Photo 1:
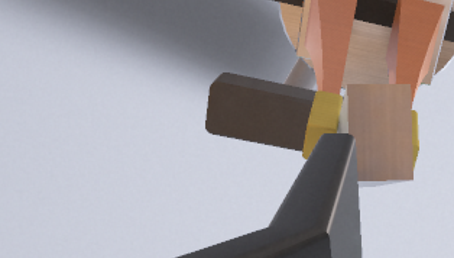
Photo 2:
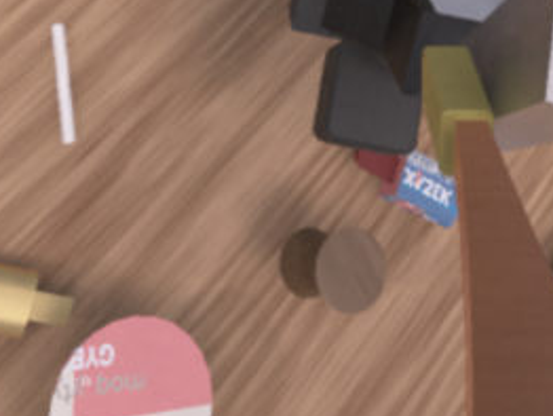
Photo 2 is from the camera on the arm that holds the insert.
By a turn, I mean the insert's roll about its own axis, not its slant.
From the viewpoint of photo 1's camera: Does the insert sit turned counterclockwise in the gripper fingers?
yes
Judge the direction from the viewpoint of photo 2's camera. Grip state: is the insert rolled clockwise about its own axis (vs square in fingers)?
yes
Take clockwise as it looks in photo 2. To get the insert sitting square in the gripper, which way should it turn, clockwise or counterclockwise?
counterclockwise
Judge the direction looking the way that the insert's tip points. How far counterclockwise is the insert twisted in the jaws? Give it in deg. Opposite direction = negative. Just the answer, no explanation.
-12.0
